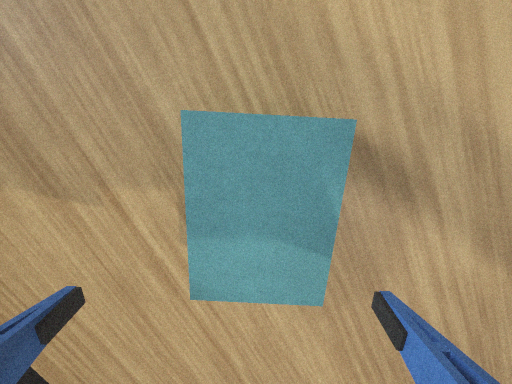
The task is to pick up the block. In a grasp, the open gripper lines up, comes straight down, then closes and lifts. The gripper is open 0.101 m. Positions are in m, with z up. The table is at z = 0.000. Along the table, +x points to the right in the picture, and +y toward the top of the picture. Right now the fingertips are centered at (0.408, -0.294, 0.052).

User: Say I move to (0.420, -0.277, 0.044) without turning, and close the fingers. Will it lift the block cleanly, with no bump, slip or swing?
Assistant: No.

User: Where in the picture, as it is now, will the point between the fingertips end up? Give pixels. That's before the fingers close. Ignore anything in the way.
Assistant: (261, 240)

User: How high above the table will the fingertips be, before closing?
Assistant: 0.044 m

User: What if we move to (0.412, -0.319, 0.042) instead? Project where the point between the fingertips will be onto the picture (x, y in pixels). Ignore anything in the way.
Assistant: (243, 325)

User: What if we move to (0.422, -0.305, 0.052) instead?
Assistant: (268, 320)

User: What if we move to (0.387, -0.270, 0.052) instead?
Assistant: (159, 237)
